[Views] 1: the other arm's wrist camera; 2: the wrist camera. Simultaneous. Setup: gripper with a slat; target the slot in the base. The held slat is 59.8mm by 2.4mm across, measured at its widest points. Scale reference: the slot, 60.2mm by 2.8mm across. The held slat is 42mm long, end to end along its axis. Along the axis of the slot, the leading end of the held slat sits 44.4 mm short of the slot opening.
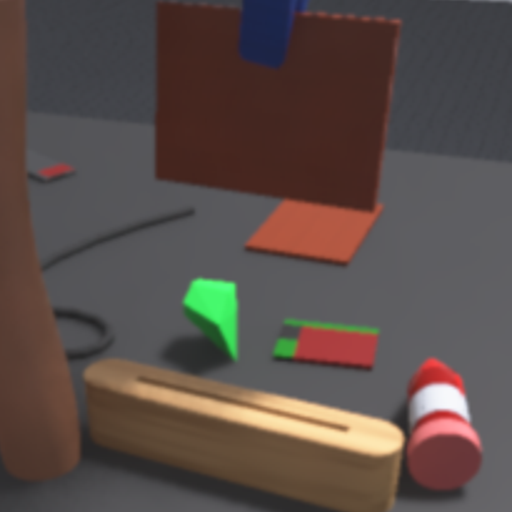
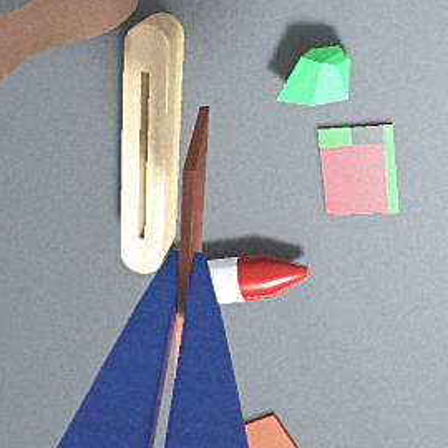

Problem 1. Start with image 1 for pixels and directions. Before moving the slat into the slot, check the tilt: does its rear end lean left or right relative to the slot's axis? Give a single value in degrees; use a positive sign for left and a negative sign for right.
-2
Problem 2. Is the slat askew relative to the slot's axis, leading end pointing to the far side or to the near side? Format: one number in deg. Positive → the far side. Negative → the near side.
-7
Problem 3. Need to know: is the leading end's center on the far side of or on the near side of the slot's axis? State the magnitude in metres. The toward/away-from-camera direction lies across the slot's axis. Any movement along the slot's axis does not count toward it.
far side, 0.0288 m
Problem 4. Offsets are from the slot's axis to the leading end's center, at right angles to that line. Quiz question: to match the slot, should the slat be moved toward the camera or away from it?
Toward it
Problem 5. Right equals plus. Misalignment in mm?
4.9 mm
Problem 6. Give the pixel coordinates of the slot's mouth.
(238, 403)
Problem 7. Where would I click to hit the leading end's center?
(261, 194)
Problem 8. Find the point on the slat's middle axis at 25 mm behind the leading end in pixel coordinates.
(268, 88)
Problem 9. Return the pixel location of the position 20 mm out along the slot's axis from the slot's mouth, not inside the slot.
(239, 335)
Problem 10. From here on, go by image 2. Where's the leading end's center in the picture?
(199, 212)
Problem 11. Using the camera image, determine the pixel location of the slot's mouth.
(143, 158)
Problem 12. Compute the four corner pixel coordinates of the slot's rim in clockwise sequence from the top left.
(141, 71), (149, 72), (145, 239), (137, 238)
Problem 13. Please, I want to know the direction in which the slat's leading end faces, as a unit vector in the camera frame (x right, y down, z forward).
[0.11, -0.32, 0.94]
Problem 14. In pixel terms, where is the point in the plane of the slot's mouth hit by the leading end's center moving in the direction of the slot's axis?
(228, 152)
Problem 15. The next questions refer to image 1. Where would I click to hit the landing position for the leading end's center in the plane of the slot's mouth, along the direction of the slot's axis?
(257, 347)
